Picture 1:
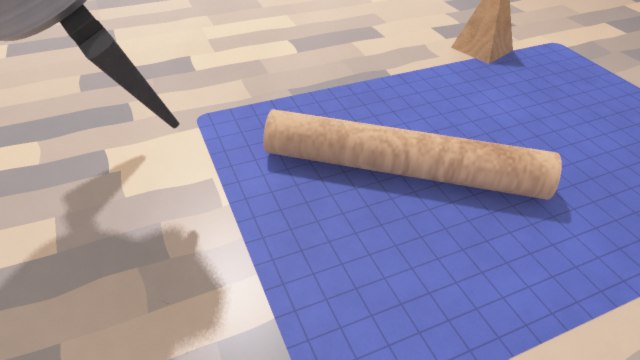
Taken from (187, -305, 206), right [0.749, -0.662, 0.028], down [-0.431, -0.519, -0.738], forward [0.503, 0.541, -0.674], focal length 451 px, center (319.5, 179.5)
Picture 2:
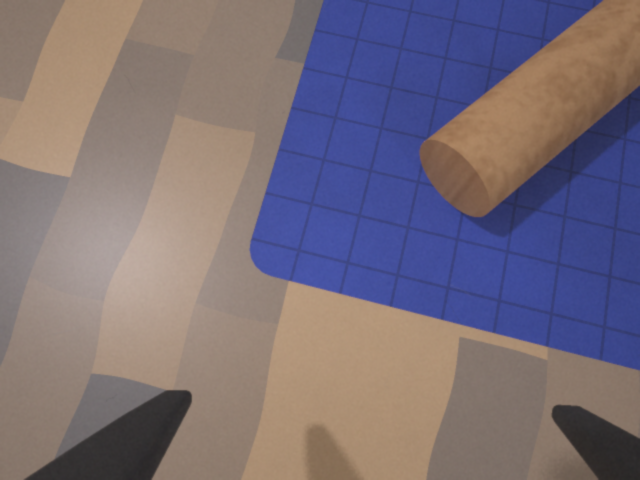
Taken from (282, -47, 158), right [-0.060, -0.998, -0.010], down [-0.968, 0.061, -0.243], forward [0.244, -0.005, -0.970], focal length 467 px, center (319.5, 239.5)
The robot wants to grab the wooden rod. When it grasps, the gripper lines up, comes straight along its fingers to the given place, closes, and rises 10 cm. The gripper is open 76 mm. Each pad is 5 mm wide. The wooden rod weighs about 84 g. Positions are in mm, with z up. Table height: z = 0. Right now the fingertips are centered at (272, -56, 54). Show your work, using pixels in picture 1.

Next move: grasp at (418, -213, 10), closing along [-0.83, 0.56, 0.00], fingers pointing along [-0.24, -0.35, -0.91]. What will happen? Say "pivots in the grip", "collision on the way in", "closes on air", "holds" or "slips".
Open fingertips: (425, 178) and (535, 171)
Their height above the table: 10 mm
Way in: a finger hits the wooden rod at (424, 146).
Answer: collision on the way in
